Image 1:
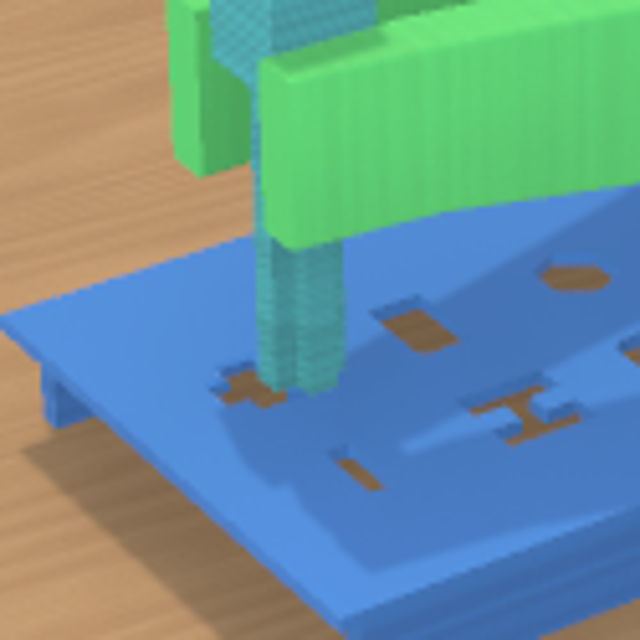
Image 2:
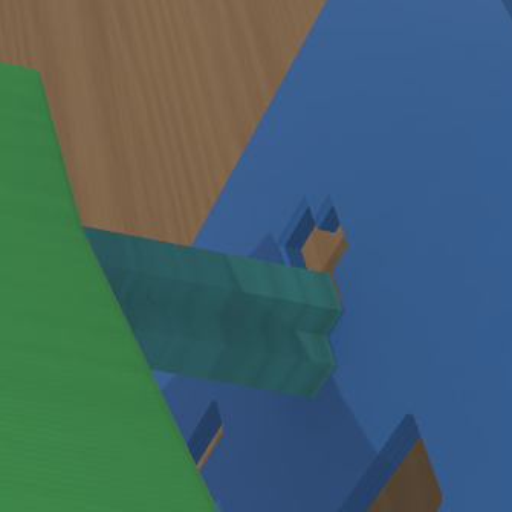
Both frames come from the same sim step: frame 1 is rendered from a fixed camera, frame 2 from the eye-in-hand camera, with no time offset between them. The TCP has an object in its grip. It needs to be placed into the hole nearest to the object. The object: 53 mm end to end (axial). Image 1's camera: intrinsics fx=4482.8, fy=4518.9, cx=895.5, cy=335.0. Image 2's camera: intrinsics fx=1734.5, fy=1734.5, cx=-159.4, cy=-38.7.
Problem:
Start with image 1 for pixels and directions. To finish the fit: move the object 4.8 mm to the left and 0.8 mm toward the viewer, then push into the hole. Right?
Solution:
Yes. It's already straight, so go ahead.
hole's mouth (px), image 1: [257, 380]
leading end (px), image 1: [302, 373]
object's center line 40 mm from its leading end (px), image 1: [293, 40]
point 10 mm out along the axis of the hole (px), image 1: [254, 299]
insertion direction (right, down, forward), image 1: [-0.04, 0.86, 0.52]
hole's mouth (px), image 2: [306, 271]
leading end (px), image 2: [309, 334]
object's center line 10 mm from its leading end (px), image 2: [178, 309]
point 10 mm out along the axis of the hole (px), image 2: [178, 245]
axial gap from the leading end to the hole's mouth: 0.2 mm
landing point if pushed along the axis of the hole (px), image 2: [312, 334]
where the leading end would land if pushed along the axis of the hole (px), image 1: [302, 374]
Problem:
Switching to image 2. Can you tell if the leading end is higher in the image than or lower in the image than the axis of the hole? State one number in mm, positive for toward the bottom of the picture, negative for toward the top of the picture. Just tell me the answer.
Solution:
4.3
